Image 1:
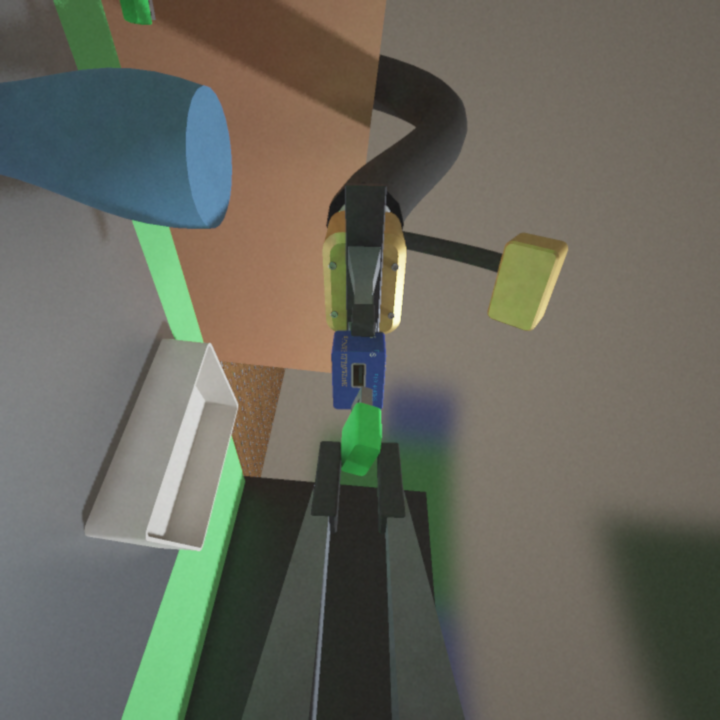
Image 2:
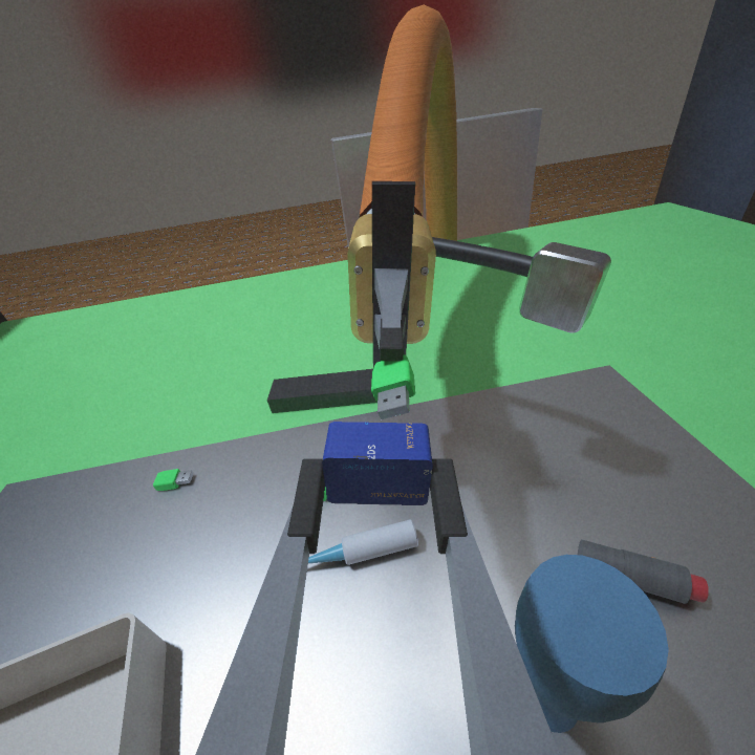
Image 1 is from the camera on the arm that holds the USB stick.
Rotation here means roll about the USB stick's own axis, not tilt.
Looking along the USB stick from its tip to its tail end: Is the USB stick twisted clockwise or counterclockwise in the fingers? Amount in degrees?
Counterclockwise, 21°
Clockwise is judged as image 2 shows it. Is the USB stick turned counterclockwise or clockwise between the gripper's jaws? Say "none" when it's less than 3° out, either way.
Counterclockwise
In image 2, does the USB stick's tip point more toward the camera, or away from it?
Toward
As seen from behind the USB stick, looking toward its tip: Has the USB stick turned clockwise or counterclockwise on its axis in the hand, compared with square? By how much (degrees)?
Clockwise, 21°
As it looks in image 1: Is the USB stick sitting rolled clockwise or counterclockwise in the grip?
Clockwise
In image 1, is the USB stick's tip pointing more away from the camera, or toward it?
Away
